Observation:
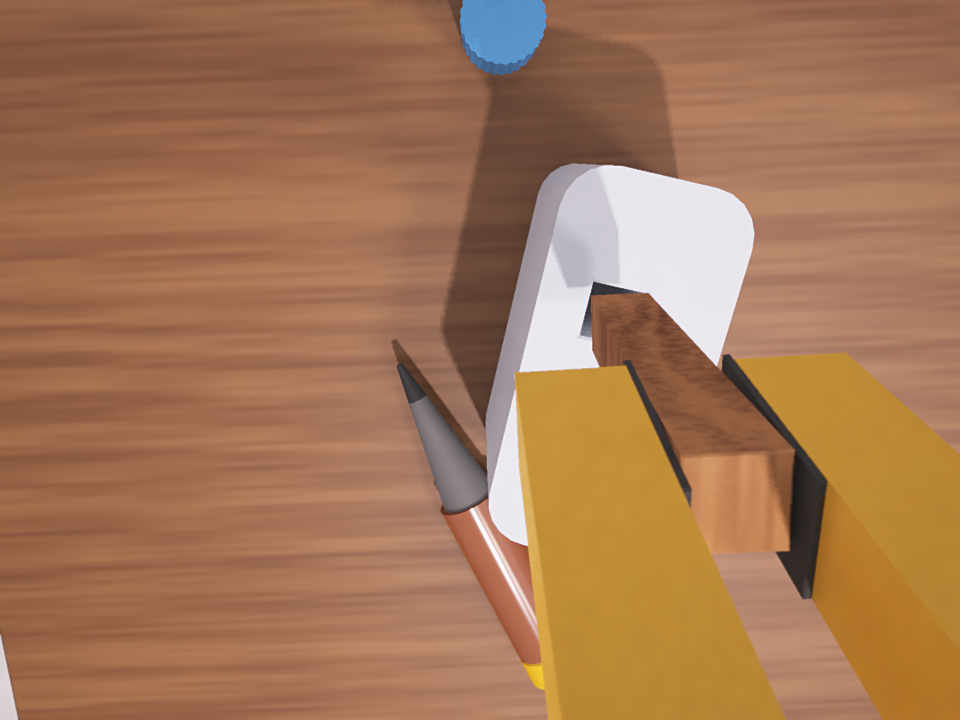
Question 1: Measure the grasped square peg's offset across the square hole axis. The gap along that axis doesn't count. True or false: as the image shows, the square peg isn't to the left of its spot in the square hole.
False
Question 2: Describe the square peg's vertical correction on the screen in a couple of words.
Move it down
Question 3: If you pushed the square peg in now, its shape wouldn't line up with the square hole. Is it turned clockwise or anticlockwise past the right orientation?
It's turned anticlockwise past it.
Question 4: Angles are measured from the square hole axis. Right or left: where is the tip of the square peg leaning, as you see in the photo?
right
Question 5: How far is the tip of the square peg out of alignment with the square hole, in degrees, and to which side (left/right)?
2 degrees, right
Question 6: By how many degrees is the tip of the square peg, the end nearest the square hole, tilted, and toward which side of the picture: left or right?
2° to the right
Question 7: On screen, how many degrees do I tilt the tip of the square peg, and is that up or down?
2°, down
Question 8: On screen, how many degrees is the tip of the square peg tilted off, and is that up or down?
2°, up
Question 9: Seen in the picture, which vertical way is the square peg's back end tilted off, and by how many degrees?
Down, 2°
